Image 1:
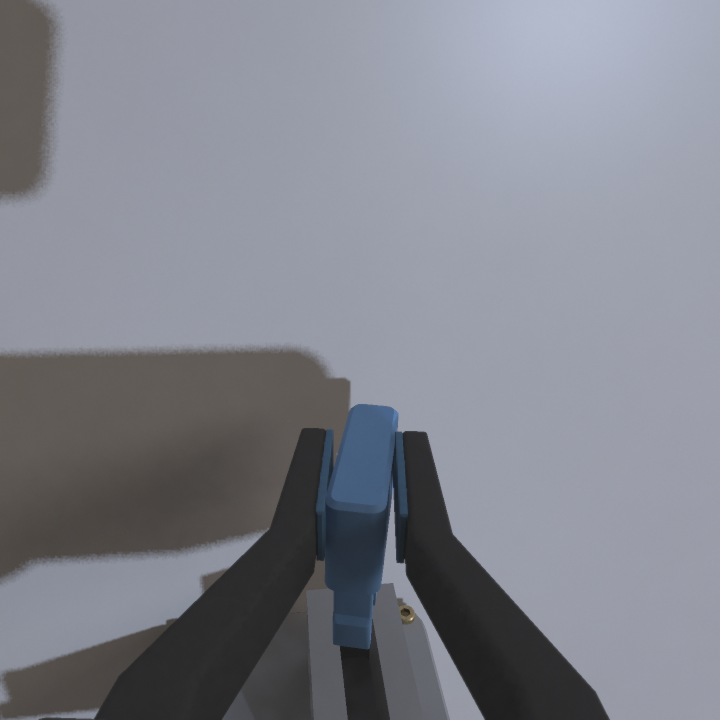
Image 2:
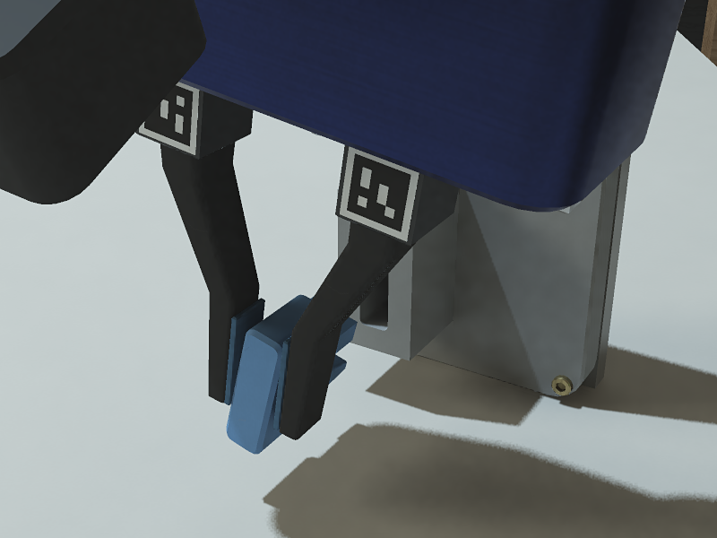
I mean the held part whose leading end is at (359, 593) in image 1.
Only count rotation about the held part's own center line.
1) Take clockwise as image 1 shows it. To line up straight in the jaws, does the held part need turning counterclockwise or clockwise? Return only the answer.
counterclockwise
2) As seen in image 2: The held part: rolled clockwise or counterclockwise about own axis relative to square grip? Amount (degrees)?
clockwise, 6 degrees
